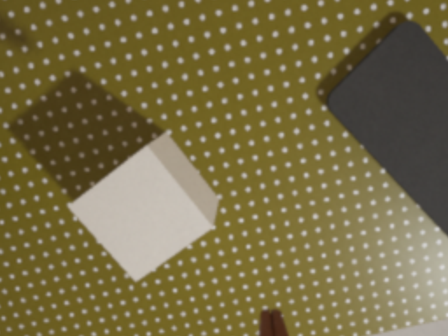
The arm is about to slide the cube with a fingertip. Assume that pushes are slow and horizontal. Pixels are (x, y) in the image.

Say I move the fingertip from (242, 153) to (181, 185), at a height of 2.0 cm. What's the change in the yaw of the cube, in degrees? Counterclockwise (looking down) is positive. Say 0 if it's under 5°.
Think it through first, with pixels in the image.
In the image, it goes mostly left.
The center of mass is at (151, 202). Projected to the push's height, it's at (154, 198).
The push's line passes through the center of mass.
Pushing left, through the center of mass, slides it with almost no turn.
Answer: 0
